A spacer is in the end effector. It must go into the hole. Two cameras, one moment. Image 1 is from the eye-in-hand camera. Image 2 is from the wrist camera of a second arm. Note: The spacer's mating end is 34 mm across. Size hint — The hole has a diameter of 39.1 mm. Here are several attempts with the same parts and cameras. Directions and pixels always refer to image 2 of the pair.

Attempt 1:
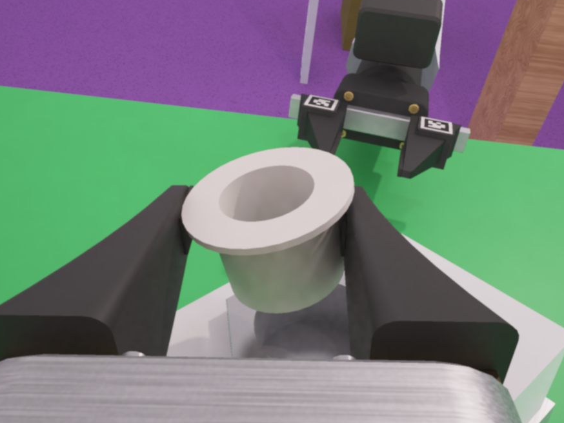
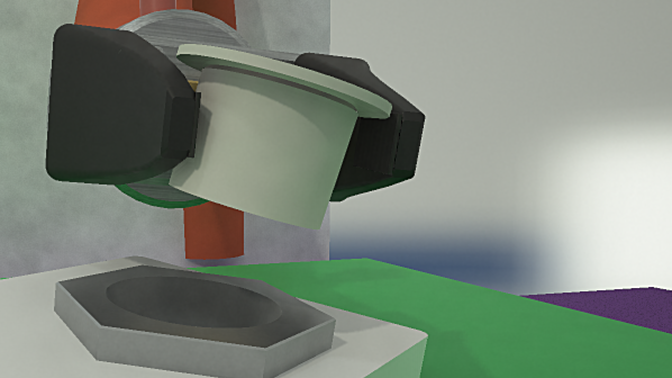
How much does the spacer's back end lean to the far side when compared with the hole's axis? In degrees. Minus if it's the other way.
4
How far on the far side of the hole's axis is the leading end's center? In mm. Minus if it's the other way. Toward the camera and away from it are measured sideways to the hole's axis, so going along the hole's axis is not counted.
3
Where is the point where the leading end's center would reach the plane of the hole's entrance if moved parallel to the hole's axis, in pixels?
[231, 301]
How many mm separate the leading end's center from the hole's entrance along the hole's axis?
22 mm

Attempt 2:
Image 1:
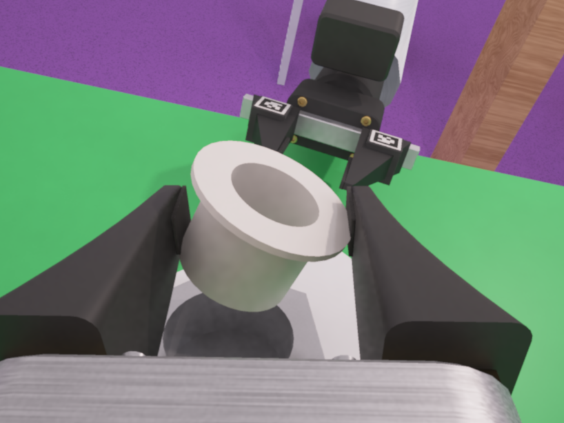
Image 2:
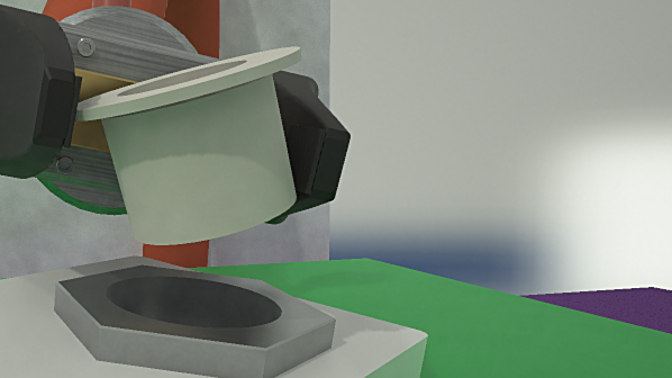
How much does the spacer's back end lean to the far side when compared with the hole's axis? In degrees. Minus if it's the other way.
-7
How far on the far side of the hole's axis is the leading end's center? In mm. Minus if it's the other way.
-7
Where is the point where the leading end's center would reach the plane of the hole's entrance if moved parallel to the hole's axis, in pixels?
[202, 309]
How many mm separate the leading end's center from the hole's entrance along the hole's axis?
20 mm

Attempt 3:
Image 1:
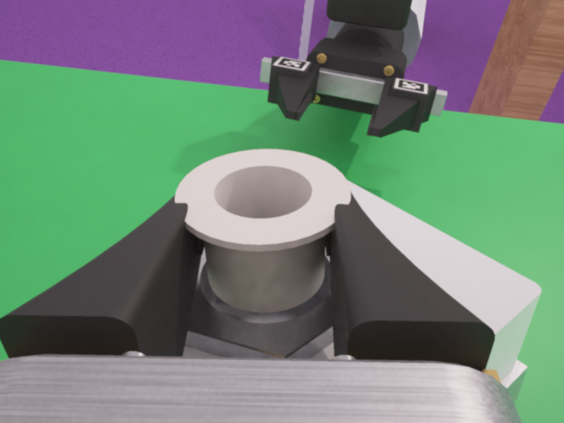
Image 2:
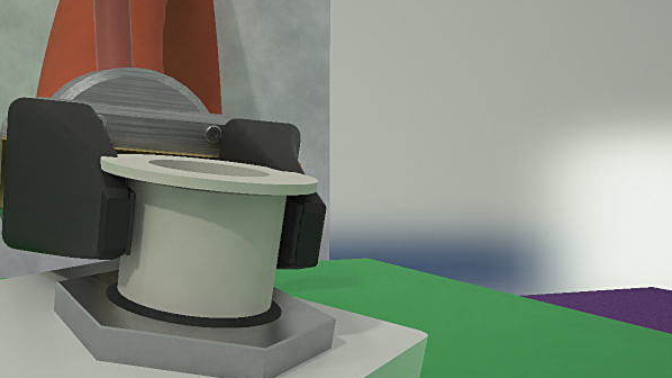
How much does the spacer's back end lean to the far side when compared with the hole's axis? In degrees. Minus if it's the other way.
0
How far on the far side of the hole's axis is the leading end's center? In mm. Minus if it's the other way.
0
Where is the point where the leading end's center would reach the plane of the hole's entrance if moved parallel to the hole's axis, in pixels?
[193, 299]
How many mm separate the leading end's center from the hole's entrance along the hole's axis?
1 mm

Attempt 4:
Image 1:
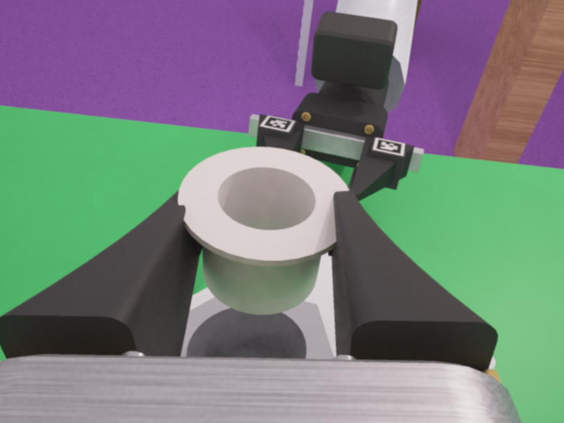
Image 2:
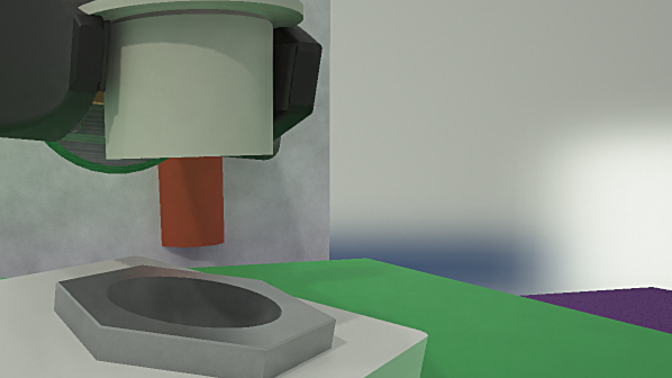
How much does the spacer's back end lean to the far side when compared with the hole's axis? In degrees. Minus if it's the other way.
4
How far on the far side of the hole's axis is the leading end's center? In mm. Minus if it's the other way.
-5
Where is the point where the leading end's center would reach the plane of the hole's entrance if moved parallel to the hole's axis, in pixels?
[172, 303]
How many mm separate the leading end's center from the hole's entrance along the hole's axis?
31 mm

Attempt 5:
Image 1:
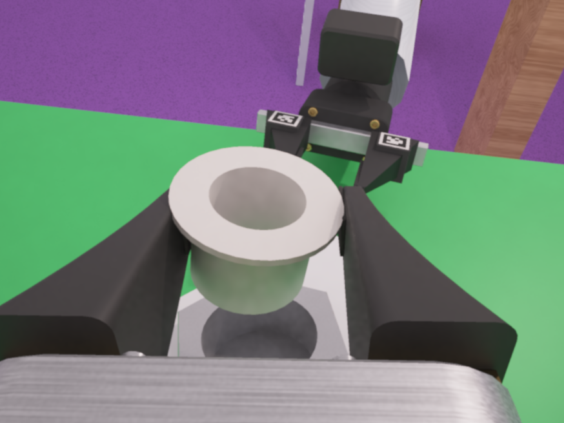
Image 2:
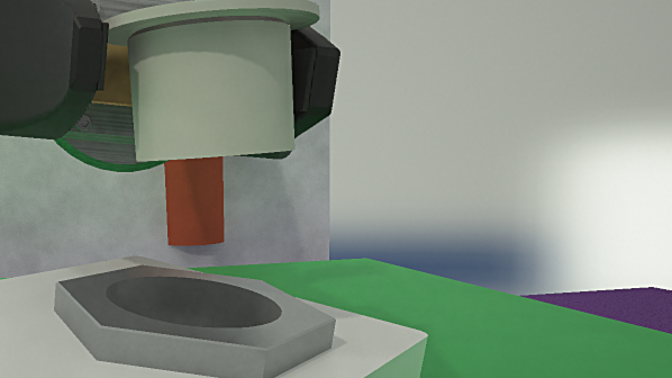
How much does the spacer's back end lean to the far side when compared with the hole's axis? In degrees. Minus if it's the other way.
3
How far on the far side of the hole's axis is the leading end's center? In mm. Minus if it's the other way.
3
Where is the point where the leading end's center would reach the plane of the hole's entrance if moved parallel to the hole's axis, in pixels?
[198, 296]
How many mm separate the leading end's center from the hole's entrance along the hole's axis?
32 mm
